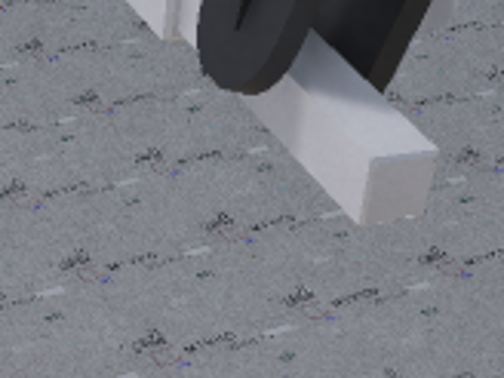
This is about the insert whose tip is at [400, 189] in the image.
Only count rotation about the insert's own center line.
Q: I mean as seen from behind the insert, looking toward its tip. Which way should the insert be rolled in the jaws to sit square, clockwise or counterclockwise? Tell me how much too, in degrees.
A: Counterclockwise, 18.7°
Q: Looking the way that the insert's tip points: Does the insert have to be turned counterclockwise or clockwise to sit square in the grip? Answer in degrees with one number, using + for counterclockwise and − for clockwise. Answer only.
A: +18.7
